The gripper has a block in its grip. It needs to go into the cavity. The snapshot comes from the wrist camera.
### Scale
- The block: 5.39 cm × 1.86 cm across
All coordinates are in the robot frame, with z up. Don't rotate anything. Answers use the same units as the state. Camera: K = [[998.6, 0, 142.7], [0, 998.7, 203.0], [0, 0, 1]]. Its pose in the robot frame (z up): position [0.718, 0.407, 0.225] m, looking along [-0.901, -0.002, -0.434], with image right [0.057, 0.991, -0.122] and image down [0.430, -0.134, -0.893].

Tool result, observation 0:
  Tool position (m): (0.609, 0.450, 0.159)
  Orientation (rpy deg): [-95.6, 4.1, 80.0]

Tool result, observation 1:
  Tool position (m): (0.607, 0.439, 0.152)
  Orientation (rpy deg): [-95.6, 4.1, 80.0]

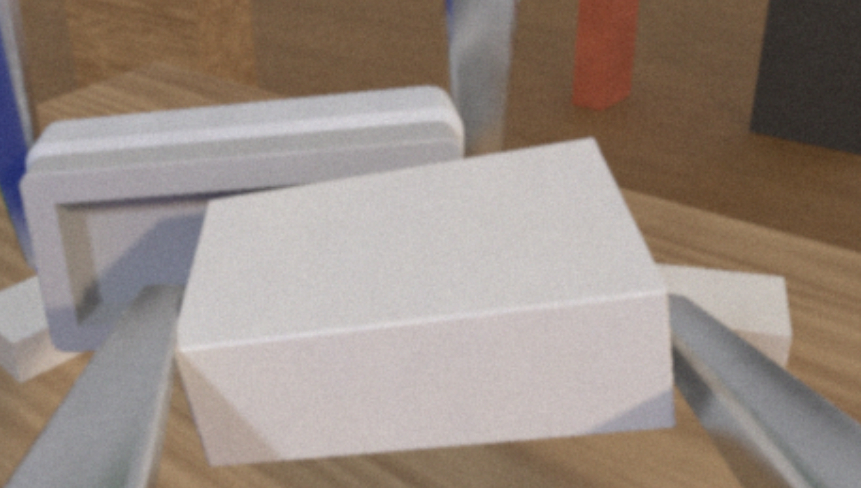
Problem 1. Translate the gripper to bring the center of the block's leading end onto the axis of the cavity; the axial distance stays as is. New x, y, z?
(0.603, 0.415, 0.146)
